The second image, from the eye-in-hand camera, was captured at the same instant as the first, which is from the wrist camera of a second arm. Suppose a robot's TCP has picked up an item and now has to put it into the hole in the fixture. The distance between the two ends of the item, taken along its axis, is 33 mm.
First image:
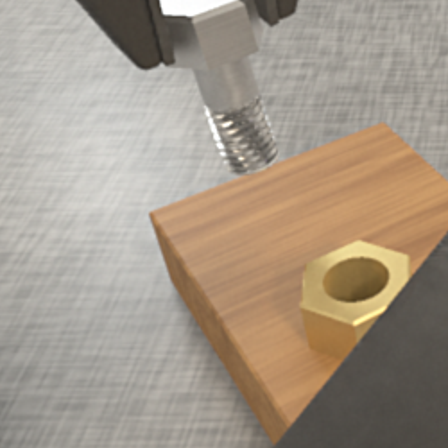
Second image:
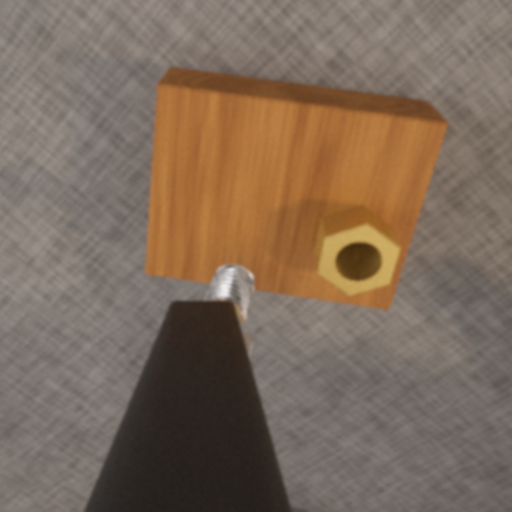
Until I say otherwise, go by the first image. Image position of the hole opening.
x=356, y=279

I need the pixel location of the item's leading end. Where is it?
x=253, y=162

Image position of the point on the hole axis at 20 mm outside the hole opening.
x=341, y=188

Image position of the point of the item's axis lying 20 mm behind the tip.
x=221, y=65

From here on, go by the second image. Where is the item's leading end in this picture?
x=234, y=280

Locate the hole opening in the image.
x=358, y=261

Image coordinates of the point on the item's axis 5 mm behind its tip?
x=230, y=292

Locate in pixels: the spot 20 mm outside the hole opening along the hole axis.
x=372, y=312

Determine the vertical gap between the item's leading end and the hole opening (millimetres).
9.4

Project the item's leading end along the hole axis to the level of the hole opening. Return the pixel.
x=236, y=259

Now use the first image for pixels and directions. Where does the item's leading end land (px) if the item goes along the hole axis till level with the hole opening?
x=262, y=201

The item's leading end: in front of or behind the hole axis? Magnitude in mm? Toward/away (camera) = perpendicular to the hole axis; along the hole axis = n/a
26.9 mm behind

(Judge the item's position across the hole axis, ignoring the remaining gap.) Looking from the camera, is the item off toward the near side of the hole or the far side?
Far side

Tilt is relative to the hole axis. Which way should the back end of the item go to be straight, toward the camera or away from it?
Toward the camera, by 6°.

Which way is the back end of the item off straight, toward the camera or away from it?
Away from the camera, by 6°.

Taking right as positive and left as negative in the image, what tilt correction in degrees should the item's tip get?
-4°

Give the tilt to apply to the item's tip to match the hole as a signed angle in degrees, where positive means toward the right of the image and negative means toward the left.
-4°

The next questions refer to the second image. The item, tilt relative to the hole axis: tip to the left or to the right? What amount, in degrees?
8° right

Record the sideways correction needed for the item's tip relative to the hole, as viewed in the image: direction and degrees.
Left, 8°
